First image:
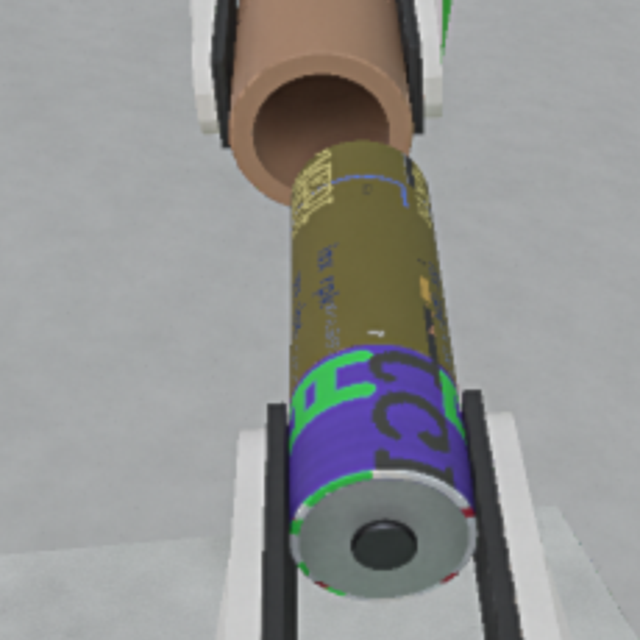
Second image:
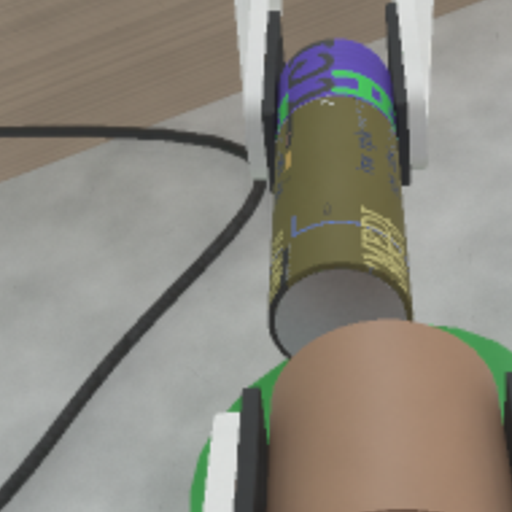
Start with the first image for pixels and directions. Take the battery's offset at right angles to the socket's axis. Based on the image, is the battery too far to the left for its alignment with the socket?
No
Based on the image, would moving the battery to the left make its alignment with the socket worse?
No
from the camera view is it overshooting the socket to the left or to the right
to the right
